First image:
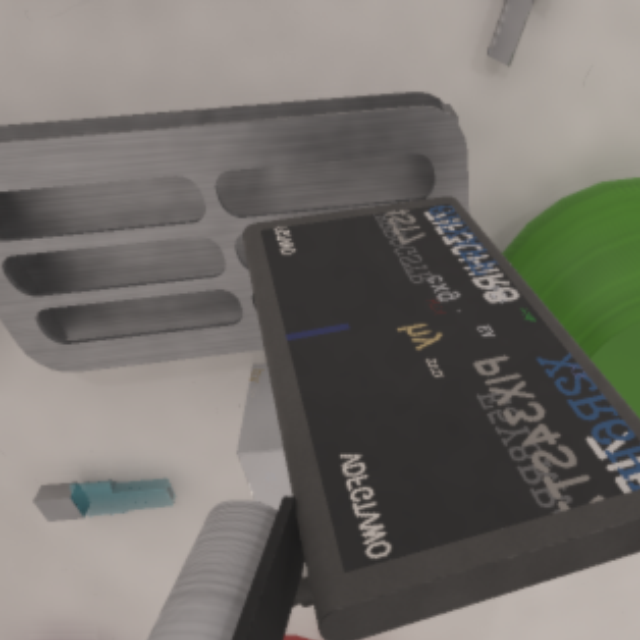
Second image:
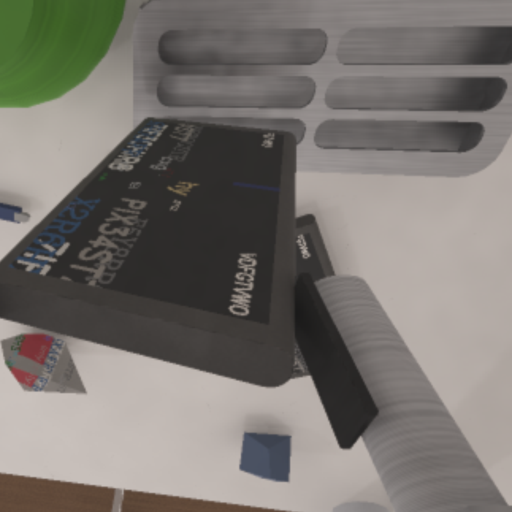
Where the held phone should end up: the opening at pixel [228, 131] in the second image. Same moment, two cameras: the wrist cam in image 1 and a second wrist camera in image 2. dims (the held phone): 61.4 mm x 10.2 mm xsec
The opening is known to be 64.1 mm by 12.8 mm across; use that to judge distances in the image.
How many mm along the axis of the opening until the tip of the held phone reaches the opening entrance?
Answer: 20.1 mm
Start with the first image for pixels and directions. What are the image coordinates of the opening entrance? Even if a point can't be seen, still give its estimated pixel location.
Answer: (328, 186)
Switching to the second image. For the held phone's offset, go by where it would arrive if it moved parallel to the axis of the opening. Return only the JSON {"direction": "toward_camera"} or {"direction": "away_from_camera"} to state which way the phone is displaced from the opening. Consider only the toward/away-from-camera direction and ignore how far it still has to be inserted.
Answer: {"direction": "toward_camera"}
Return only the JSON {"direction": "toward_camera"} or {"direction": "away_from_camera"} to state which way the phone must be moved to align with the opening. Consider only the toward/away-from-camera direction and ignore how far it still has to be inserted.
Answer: {"direction": "away_from_camera"}
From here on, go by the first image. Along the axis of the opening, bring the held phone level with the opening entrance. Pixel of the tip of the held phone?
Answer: (355, 203)
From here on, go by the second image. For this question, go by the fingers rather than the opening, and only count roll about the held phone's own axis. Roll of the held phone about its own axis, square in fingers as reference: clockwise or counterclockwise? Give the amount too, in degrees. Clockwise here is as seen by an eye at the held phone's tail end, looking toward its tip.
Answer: Clockwise, 1°
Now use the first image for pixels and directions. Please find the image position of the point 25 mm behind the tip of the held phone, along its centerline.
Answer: (378, 269)
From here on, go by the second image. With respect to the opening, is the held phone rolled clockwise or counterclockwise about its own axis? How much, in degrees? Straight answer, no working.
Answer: Clockwise, 2°
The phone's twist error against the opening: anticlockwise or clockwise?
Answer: The twist error is clockwise.
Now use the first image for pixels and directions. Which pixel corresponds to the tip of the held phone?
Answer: (357, 227)
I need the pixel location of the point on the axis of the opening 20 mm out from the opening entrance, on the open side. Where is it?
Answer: (327, 209)
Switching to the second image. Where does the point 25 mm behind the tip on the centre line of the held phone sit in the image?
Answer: (203, 158)
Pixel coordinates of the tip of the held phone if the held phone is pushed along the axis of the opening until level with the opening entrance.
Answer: (213, 119)
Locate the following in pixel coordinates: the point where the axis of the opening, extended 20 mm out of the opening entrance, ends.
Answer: (230, 150)
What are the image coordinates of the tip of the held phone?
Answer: (214, 136)
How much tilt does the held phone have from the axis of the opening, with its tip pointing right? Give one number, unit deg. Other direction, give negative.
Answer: 9
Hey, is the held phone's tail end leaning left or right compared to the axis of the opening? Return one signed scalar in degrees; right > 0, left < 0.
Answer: -9
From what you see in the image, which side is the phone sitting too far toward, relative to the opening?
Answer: The left
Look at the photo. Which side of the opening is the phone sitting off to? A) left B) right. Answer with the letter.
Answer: A
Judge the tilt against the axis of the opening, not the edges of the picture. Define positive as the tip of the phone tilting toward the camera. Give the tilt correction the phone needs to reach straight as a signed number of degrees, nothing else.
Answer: 6
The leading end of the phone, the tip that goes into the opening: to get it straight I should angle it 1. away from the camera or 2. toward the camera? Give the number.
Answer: 2
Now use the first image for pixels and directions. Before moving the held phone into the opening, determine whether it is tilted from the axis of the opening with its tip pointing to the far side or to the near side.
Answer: Near side
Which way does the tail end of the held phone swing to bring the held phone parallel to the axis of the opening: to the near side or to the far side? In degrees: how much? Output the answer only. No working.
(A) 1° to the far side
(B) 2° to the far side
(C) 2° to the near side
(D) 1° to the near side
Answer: C
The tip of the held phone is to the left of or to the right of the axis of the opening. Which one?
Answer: Right
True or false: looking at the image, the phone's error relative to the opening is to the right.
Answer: True
